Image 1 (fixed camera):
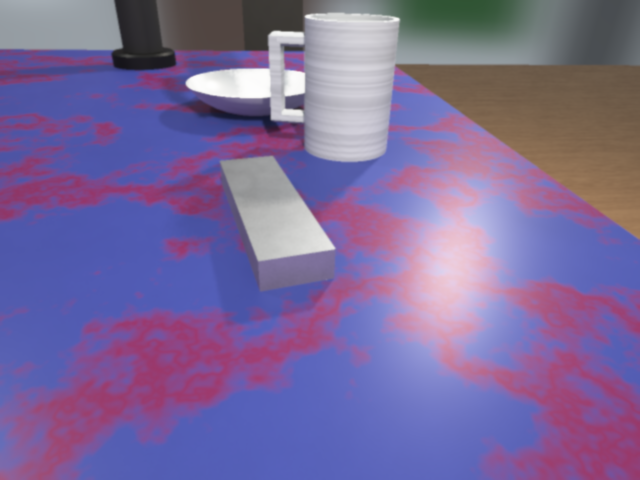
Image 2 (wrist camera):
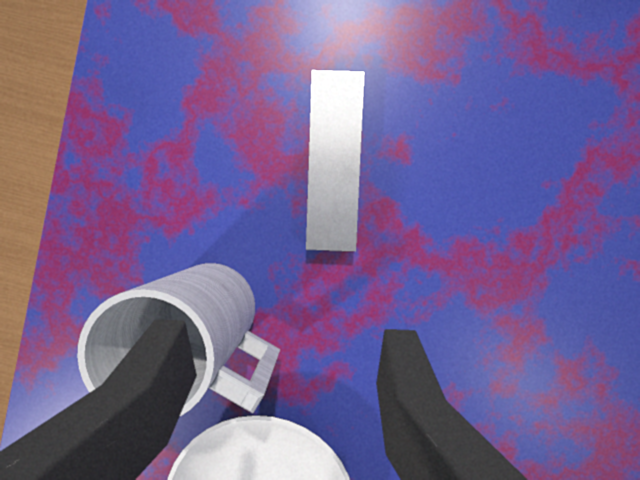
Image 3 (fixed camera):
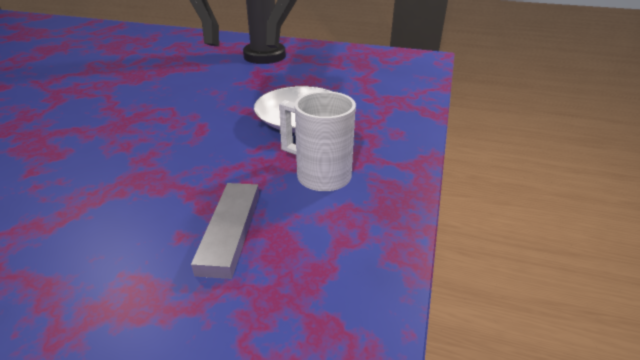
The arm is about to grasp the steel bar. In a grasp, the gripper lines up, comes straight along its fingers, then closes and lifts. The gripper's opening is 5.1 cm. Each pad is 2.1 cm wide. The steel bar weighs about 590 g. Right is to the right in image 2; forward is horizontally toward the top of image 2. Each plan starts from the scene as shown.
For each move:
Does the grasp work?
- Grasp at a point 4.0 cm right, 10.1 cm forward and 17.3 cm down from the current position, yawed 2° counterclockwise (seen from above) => No.
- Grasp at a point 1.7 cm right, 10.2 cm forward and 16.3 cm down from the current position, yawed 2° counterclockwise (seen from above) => Yes.
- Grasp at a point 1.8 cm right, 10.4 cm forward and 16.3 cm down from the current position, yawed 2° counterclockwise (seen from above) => Yes.
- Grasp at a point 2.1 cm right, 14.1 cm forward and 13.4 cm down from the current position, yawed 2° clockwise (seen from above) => No.
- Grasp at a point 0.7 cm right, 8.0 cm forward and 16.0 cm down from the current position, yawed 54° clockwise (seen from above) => No.
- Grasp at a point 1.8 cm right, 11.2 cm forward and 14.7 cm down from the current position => No.
